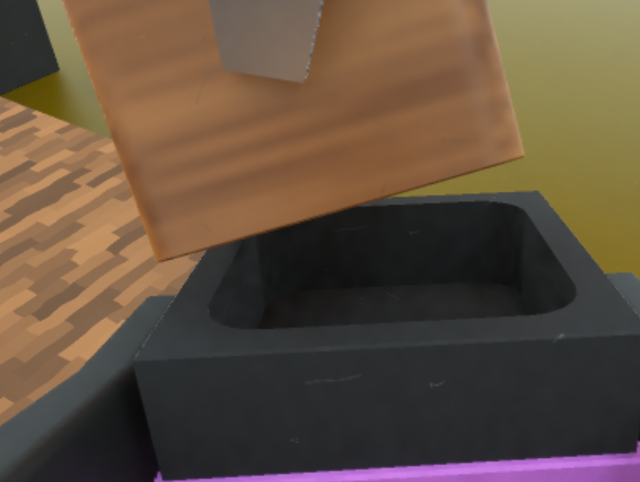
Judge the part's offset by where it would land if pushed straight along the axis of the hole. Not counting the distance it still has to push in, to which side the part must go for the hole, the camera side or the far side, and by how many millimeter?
To the far side, 7.0 mm.
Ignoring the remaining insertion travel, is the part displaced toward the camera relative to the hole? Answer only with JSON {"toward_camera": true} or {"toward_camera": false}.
{"toward_camera": true}
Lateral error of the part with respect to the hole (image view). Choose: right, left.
Left
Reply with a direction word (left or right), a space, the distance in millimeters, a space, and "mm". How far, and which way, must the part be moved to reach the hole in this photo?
right 5.4 mm
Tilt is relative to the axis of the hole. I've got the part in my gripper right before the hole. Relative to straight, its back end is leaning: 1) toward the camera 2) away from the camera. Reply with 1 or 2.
2
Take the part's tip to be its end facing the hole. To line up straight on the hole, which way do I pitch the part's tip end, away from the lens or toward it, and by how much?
Away from the lens, 15°
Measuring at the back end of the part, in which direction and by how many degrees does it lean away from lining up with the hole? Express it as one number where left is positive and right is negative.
+13°
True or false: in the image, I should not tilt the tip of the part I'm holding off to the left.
False
